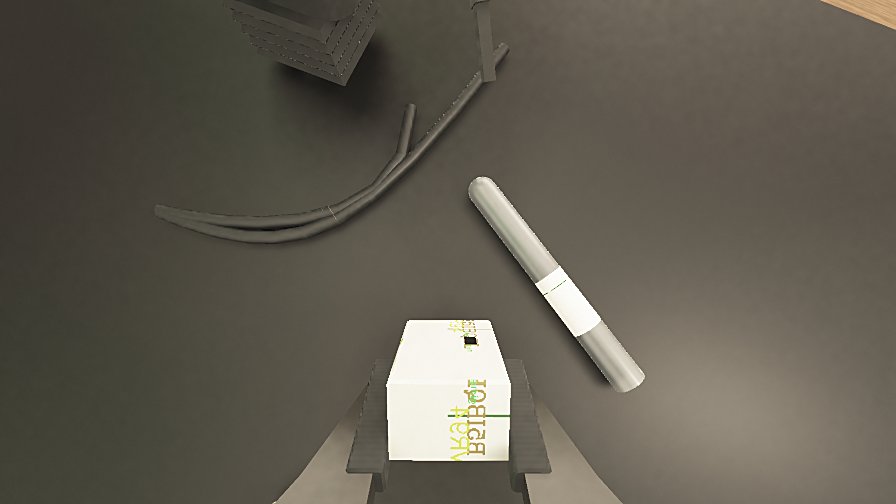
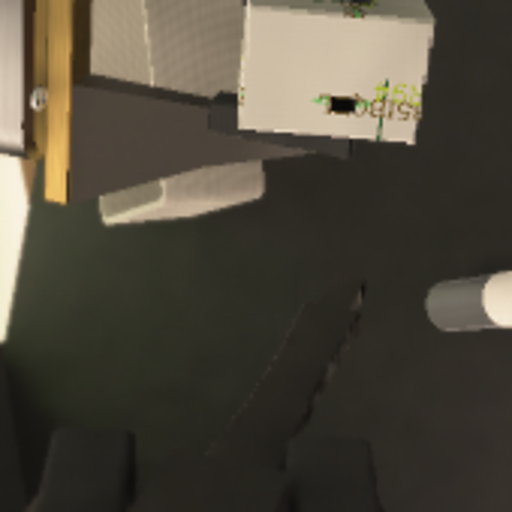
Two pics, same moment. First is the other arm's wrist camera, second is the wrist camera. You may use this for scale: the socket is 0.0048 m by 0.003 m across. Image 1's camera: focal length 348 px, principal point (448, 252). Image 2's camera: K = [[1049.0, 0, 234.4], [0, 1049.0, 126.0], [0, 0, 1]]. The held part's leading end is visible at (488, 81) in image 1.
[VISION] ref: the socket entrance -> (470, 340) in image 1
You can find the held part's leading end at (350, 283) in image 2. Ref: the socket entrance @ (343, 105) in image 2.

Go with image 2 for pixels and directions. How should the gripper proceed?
Tilt the held part's back end 13° right and 15° farther from the camera, pivoting on its tip. Twist it 3° clockwise, as seen from its back end. Shift the held part 4.9 mm right and 1.7 mm closer to the camera. Then slide it straight in.
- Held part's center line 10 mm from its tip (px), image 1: (482, 27)
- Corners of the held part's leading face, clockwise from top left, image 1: (481, 82), (492, 80), (496, 80), (484, 82)
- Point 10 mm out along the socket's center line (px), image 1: (470, 303)
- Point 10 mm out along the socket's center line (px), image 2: (348, 125)
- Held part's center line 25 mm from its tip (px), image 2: (312, 351)
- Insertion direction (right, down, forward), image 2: [0.01, -0.38, 0.92]
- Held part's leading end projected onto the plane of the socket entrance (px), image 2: (320, 118)
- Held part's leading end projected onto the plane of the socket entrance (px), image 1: (483, 347)

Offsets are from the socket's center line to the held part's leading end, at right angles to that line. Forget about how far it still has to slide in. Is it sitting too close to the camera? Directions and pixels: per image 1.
Yes

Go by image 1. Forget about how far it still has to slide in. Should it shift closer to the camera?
No
